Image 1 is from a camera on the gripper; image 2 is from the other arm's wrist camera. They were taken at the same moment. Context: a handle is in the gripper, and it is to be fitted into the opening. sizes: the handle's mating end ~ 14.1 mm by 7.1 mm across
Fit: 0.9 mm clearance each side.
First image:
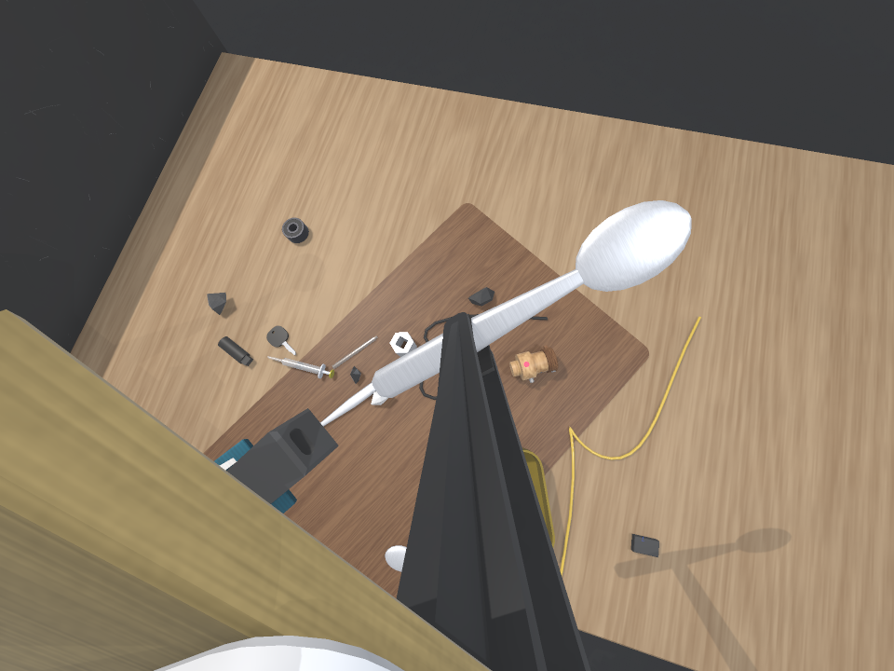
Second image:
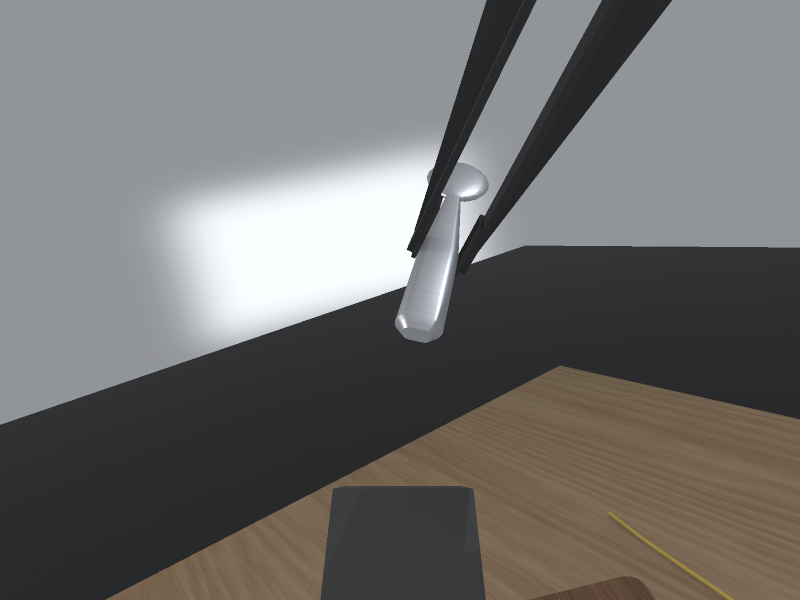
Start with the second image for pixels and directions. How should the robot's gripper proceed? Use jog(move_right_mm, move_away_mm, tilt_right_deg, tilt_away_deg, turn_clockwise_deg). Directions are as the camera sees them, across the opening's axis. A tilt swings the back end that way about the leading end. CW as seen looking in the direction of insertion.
jog(-4.2, 1.5, -10, -4, 8)

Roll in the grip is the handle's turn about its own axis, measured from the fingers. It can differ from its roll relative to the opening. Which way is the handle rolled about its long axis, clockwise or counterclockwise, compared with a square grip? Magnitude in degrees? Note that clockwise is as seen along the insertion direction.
14° clockwise
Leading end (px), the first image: [377, 388]
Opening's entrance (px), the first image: [302, 441]
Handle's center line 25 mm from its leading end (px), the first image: [423, 363]
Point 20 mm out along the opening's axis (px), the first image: [326, 420]
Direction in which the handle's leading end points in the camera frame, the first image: [-0.84, 0.48, 0.25]
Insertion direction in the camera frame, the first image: [-0.73, 0.61, 0.31]
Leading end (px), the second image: [416, 335]
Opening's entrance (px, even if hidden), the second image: [401, 509]
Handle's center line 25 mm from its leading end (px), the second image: [429, 288]
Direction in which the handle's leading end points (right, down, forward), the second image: [-0.18, 0.53, -0.83]
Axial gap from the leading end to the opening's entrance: 54.2 mm
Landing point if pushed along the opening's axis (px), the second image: [421, 504]
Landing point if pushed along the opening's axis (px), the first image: [305, 449]

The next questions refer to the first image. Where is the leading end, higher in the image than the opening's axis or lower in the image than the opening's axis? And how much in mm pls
4.1 mm lower

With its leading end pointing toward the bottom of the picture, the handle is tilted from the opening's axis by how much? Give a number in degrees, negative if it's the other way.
-10

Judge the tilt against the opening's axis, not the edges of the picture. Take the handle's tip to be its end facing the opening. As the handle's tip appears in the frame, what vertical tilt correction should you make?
Tip tilted down
